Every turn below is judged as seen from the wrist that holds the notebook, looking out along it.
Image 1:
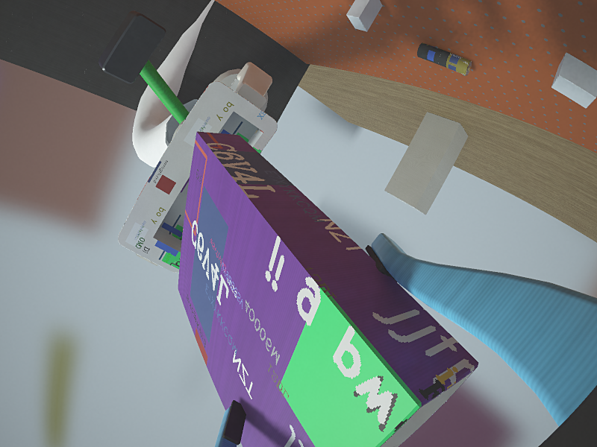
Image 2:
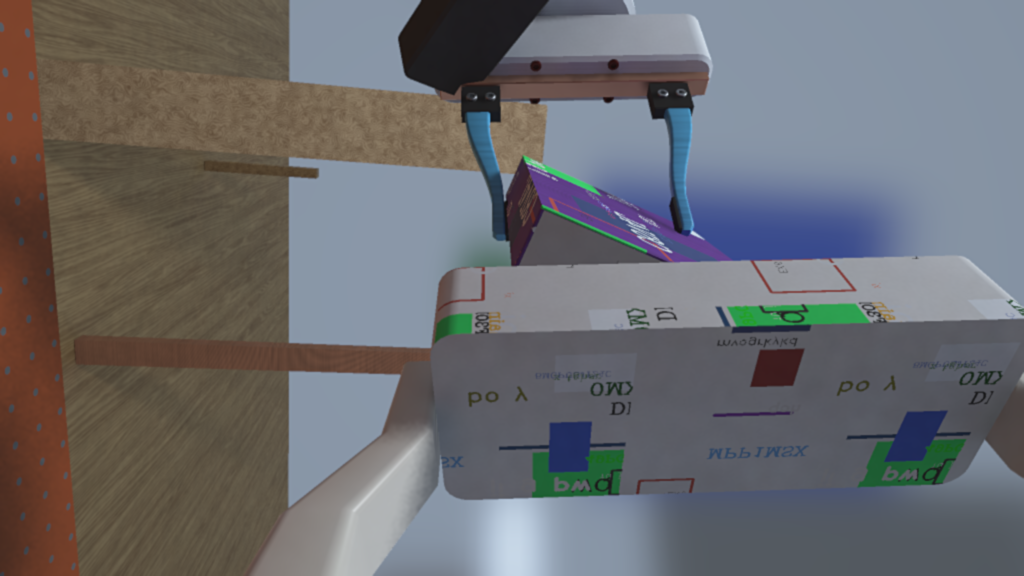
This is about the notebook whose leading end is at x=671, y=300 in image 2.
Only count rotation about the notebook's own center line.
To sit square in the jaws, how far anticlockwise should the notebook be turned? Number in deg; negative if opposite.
-24.8
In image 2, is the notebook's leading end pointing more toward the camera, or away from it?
Toward
